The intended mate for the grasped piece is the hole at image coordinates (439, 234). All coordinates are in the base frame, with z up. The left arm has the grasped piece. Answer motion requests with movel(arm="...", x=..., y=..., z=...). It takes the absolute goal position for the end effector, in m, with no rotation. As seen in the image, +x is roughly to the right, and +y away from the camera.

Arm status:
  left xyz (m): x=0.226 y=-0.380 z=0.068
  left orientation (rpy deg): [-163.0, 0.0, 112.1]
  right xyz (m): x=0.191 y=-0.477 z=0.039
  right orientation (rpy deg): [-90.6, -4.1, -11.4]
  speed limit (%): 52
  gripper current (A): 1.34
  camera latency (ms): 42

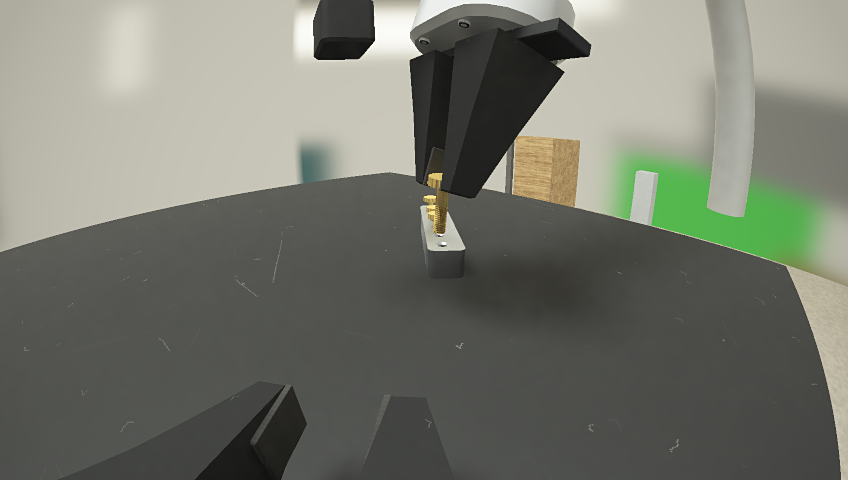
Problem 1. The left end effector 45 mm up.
movel(arm="left", x=0.226, y=-0.380, z=0.113)
